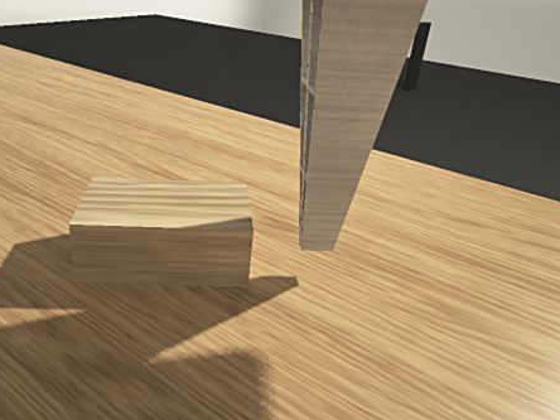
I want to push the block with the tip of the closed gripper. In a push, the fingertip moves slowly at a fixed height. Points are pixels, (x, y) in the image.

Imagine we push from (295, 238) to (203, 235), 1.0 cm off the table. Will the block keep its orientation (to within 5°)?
Yes.

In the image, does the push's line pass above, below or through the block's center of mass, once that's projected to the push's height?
Through it

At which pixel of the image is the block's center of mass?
(166, 229)

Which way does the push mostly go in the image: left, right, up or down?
left
